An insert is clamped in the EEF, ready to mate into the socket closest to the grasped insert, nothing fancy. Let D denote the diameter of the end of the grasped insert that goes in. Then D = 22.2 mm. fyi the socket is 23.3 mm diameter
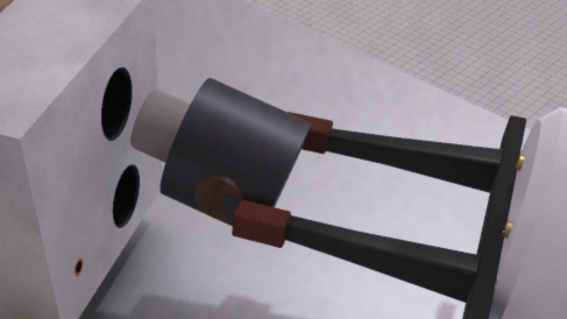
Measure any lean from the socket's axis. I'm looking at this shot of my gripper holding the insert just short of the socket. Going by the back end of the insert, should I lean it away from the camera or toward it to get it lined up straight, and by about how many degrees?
Toward the camera, 8.7°

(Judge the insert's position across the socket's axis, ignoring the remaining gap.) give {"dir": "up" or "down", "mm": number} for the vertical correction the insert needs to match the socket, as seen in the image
{"dir": "up", "mm": 2.5}

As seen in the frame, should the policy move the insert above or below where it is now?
Above

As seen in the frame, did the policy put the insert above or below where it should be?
Below

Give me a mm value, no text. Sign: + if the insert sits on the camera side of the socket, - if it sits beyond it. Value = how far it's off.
-4.1

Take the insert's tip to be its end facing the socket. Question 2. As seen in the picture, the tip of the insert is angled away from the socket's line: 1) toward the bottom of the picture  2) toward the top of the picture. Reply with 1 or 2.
2

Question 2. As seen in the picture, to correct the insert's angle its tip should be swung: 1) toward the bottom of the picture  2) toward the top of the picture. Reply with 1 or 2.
1
